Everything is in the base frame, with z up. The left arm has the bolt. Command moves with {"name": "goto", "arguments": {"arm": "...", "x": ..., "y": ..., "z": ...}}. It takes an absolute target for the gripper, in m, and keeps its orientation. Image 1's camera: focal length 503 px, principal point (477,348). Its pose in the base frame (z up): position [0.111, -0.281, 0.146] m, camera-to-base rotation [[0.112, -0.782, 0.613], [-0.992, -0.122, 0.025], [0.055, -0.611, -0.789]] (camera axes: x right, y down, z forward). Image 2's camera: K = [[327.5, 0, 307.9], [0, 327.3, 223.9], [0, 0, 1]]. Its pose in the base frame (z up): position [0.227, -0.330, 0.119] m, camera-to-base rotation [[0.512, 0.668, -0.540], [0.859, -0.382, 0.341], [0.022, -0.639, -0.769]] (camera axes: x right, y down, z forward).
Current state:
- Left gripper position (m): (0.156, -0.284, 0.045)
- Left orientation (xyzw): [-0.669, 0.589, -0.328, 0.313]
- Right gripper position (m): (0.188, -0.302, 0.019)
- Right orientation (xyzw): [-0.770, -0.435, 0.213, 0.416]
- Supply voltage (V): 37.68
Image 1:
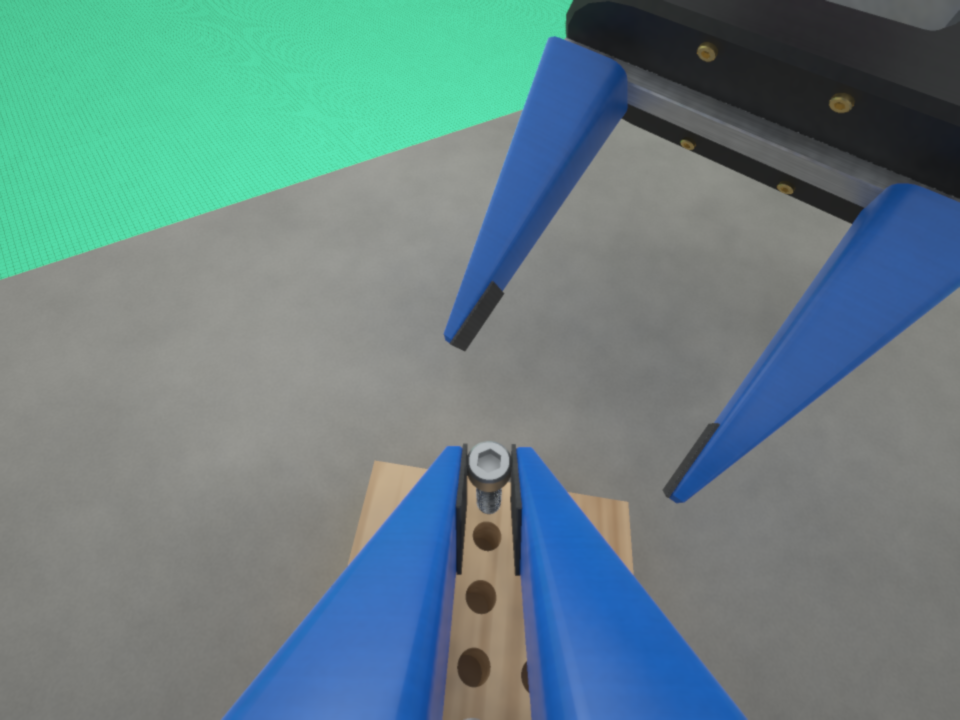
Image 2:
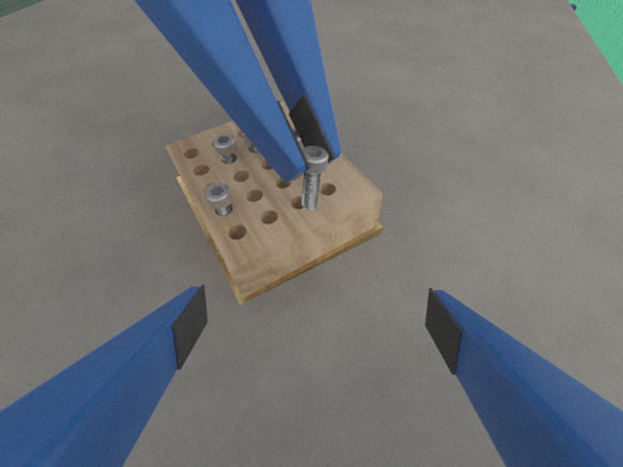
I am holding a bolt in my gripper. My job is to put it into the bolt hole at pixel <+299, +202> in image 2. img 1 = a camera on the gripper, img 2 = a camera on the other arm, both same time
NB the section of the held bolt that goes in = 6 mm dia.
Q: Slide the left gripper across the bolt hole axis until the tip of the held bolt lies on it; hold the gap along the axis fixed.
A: {"name": "goto", "arguments": {"arm": "left", "x": 0.149, "y": -0.285, "z": 0.045}}
